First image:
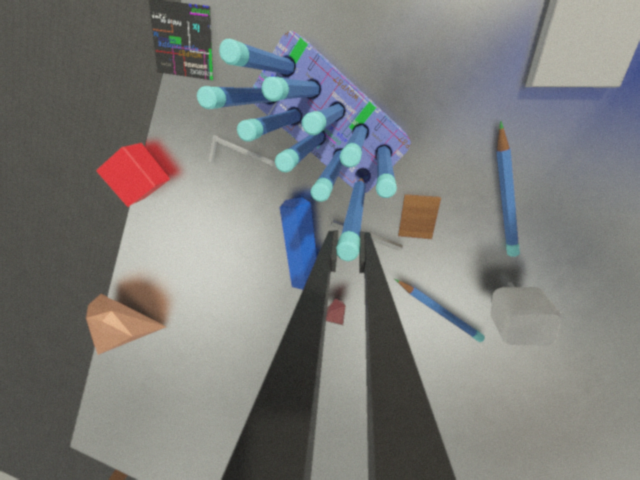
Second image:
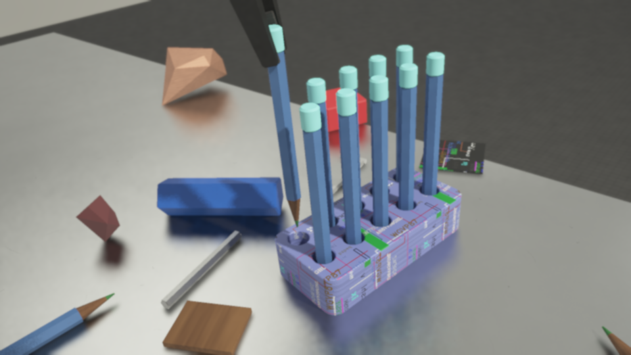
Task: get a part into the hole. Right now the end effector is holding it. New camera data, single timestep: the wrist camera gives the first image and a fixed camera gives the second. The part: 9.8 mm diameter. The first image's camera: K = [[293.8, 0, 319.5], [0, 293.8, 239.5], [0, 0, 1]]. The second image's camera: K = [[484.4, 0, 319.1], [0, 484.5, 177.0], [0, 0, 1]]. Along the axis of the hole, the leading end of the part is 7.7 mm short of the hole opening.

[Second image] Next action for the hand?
It's lined up and straight, so push it straight in.

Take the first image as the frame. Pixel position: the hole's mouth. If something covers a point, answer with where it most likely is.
(362, 176)

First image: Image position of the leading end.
(361, 178)

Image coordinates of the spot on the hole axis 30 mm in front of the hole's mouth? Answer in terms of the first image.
(360, 186)

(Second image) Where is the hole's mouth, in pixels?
(298, 237)

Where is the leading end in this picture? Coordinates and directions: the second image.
(297, 226)

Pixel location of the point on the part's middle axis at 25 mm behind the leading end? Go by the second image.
(292, 192)

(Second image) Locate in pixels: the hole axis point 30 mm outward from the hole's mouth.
(293, 197)

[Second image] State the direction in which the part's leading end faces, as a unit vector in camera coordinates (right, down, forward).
[0.08, 0.85, 0.53]

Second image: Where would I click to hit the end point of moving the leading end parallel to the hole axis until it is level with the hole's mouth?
(298, 236)

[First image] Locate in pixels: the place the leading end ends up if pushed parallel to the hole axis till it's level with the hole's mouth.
(361, 176)
